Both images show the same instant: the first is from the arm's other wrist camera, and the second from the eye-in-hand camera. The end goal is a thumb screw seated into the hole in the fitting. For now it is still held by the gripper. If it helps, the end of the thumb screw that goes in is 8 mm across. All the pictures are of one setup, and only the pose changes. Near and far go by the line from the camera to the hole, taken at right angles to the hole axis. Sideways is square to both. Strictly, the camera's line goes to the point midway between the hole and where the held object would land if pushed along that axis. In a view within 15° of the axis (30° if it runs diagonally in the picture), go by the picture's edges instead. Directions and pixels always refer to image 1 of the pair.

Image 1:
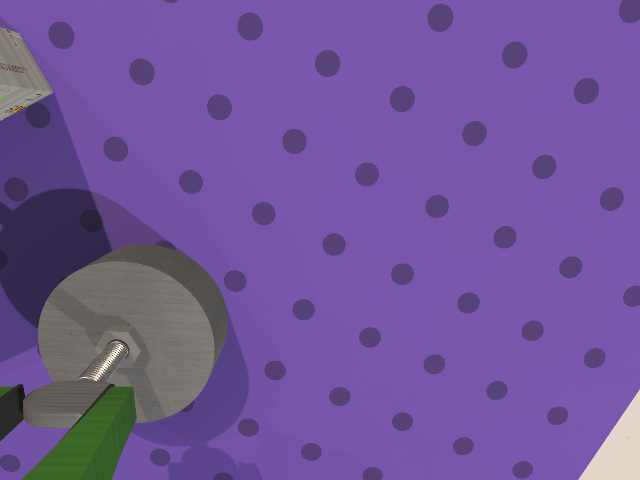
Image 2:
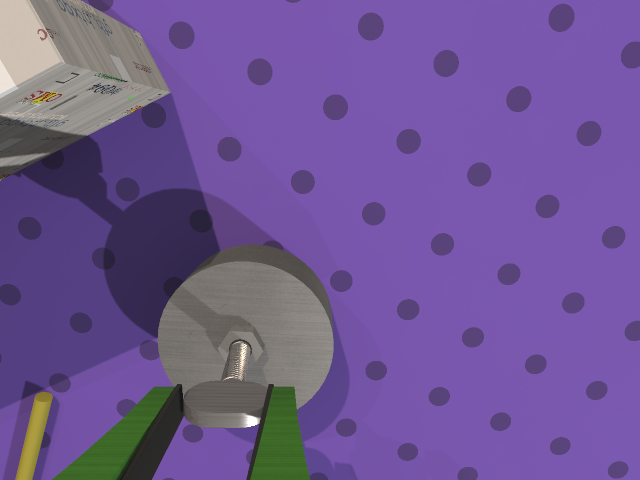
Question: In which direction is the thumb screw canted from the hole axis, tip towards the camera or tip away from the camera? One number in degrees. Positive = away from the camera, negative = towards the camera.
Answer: 4
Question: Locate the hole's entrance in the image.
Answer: [117, 349]
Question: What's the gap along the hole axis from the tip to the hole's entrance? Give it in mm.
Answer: 0 mm

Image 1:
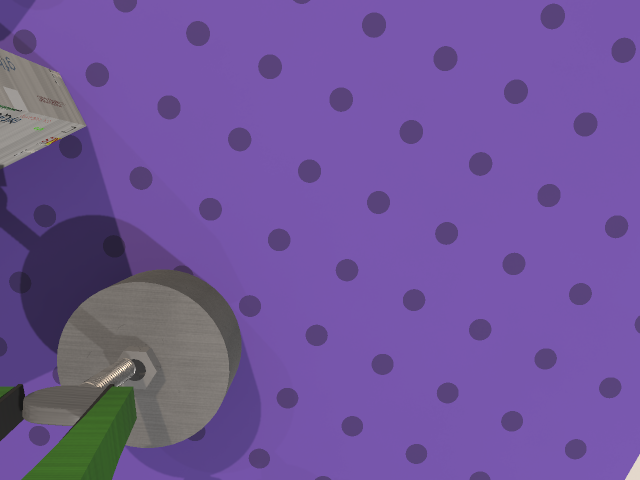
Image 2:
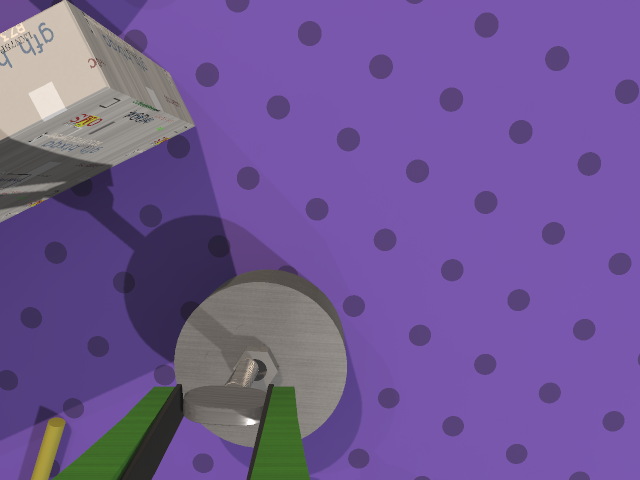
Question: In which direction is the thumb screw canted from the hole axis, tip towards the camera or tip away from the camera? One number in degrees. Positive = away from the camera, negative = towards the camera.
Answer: 4
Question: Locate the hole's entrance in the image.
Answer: [134, 370]
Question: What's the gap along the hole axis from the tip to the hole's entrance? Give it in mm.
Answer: 2 mm

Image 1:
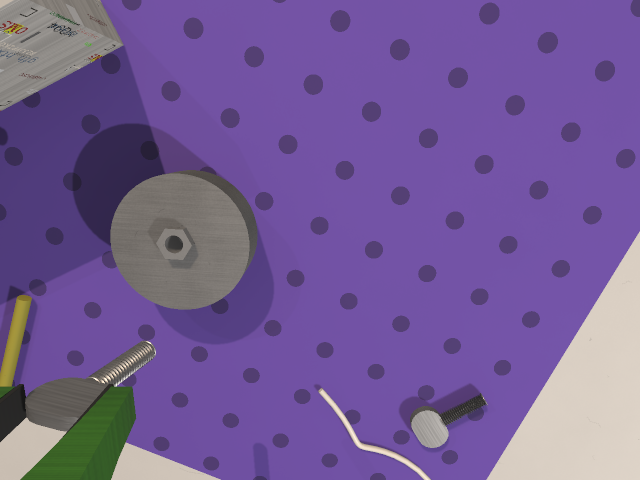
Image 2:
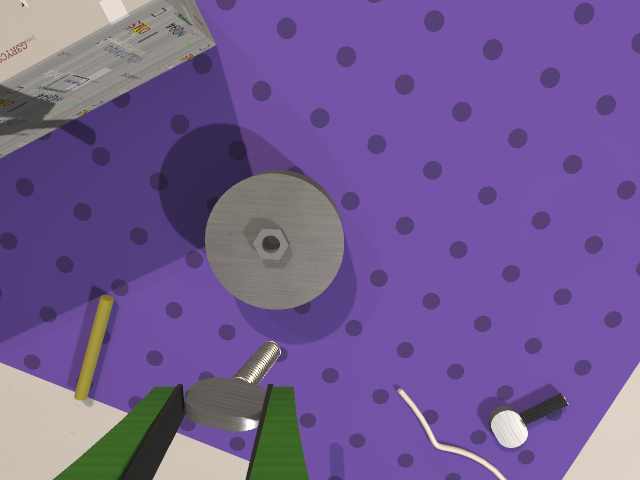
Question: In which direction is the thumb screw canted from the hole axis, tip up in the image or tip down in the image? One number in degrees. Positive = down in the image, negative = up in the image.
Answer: 0
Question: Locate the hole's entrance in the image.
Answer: [173, 244]
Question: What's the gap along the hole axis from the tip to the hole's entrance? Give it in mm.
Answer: 54 mm

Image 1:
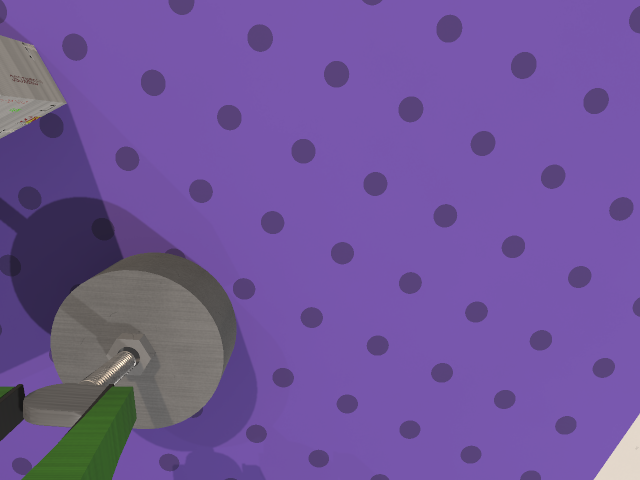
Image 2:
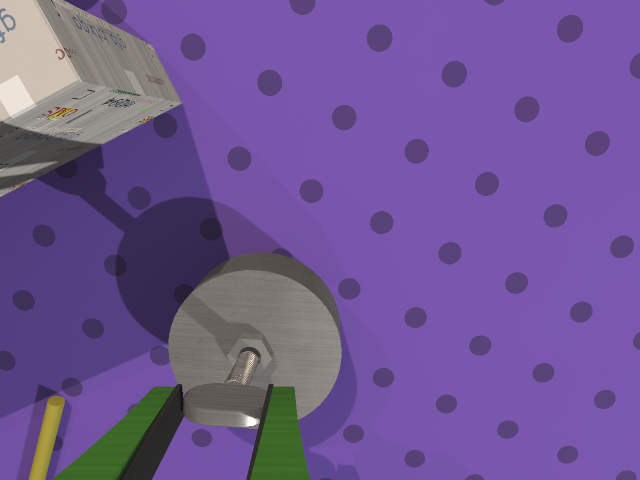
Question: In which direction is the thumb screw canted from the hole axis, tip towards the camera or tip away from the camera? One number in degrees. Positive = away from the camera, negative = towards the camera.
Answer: 6
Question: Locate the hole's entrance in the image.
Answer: [128, 357]
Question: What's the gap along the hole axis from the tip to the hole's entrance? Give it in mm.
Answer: 2 mm

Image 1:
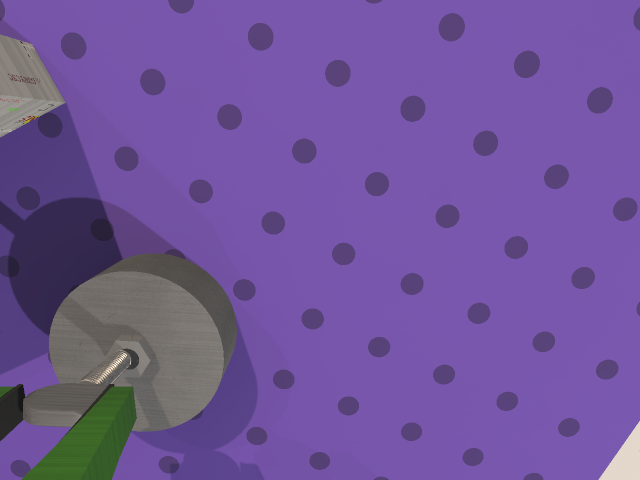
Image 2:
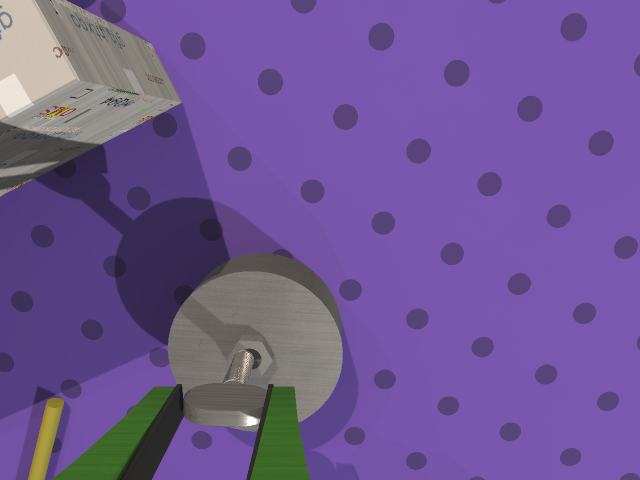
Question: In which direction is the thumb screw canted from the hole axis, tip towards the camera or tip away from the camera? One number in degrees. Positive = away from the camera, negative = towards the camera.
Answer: 7
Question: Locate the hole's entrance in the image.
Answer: [127, 359]
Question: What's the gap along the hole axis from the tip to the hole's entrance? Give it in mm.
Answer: 1 mm

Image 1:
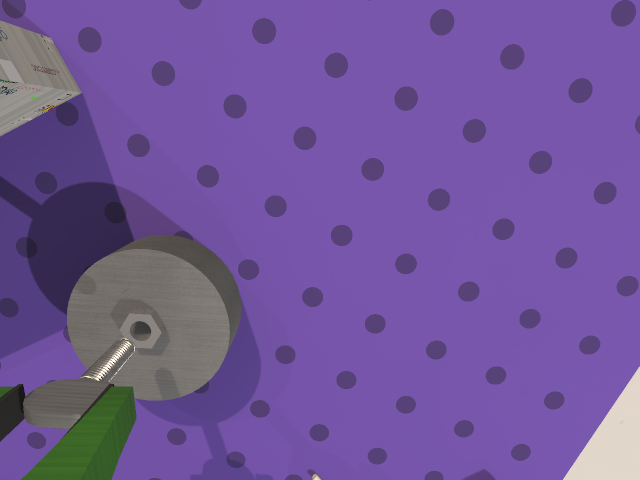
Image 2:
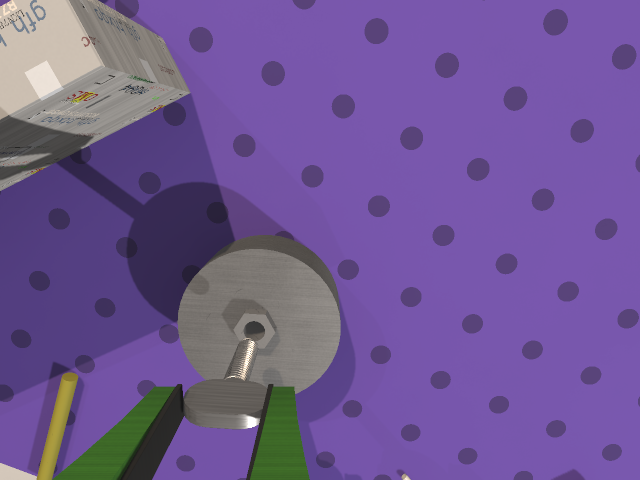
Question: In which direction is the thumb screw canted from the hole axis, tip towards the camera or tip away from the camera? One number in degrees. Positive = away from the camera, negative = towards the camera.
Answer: 0
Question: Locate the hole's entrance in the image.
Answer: [140, 331]
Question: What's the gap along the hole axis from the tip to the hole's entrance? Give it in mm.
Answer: 14 mm
